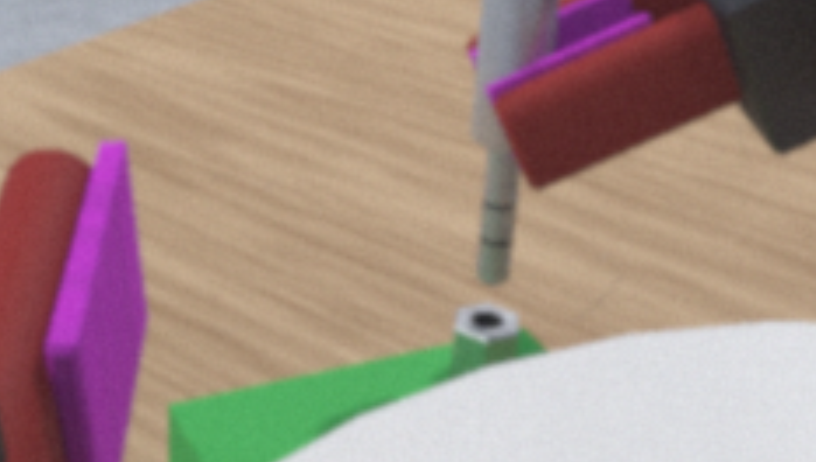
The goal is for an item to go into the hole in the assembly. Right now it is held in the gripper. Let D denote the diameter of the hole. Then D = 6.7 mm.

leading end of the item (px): [491, 280]
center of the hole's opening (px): [487, 320]
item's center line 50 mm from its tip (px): [517, 31]
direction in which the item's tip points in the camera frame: [-0.04, 0.87, 0.50]
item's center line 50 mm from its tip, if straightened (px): [517, 31]
